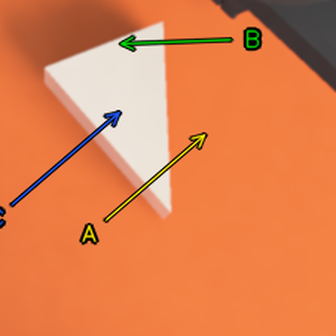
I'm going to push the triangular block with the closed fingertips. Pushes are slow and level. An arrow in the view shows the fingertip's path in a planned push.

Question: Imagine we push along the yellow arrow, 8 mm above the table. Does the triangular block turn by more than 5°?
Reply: Yes
